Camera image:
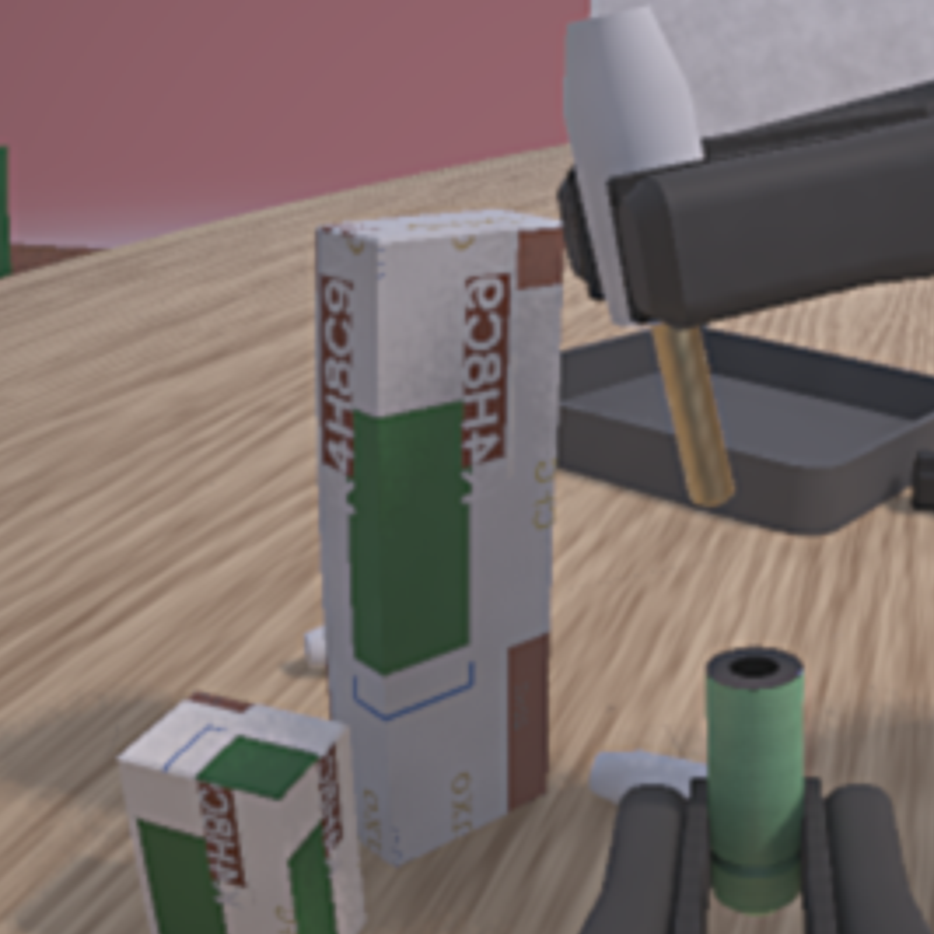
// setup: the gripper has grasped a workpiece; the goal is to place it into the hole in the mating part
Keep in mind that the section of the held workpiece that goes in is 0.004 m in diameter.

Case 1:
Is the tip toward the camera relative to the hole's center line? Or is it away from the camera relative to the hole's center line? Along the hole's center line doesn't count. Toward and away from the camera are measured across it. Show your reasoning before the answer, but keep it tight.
Tip at [713, 499], hole at [754, 667]
Gap along the axis ≈ 15.3 mm
Pushed straight in, it lands at [716, 655]
Its miss has a component of 12.8 px away from the camera
Scale that way ≈ 4.71 px/mm
Offset = 12.8 / 4.71 = 2.7 mm
=> Away

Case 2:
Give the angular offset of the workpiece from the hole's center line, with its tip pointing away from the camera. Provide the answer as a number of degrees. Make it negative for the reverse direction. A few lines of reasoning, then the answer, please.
If it were straight, the workpiece would be seen about 71° from end-on
It's seen about 68° from end-on
Its tail end leans 71 - 68 = 3° toward the camera, so its tip points away from the camera
=> 3

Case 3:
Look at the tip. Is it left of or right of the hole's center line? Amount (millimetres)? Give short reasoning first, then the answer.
Tip at [713, 499], hole at [754, 667]
Gap along the axis ≈ 15.3 mm
Pushed straight in, it lands at [716, 655]
Its miss has a component of 37.1 px left
Scale that way ≈ 10.81 px/mm
Offset = 37.1 / 10.81 = 3.4 mm
=> Left, 3.4 mm

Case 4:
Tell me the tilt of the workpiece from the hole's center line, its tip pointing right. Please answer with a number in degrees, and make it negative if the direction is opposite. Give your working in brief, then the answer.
Tip at [713, 499]
30 mm back along its center line: [640, 169]
If it were straight, that would be at [707, 160]
The difference has a component of 66.3 px left
At about 12.04 px/mm, that's 66.3 / 12.04 = 5.5 mm
Its tail end leans asin(5.5 / 30) = 11° that way, so its tip points right
=> 11

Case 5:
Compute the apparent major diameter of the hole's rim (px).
52 px

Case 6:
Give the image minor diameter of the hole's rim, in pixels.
23 px

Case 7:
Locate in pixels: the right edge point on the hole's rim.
[780, 667]

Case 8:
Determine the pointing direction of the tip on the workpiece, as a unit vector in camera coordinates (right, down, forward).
[0.19, 0.90, 0.38]
